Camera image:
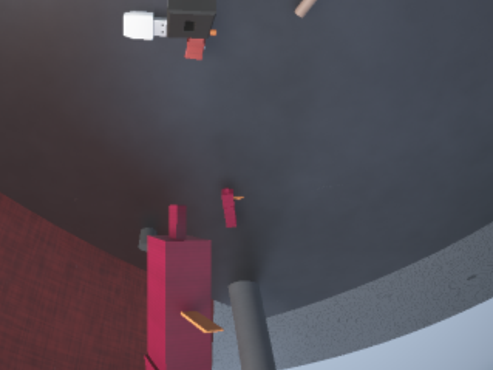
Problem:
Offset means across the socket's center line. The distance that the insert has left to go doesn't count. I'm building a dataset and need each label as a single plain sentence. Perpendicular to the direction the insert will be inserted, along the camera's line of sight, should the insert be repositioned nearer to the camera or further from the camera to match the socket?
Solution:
It should be repositioned nearer to the camera.
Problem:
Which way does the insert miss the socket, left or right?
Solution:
left
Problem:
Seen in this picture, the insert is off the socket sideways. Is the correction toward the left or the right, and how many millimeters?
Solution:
Toward the right, 1.8 mm
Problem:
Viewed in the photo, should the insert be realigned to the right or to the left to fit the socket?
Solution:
Right
